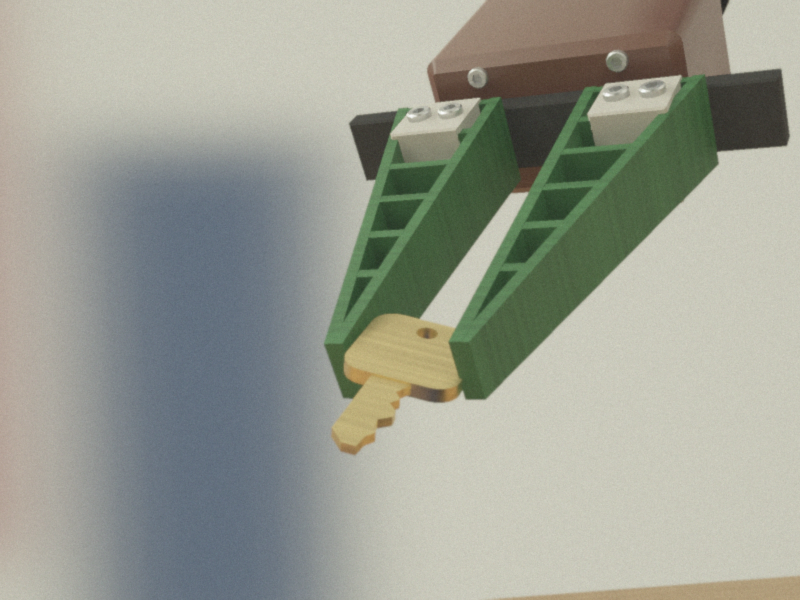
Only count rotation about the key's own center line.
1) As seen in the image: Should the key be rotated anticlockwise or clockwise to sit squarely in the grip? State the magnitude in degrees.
anticlockwise, 18°

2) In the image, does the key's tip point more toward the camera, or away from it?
toward

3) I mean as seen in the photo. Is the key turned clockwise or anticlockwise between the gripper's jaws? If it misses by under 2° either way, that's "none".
clockwise
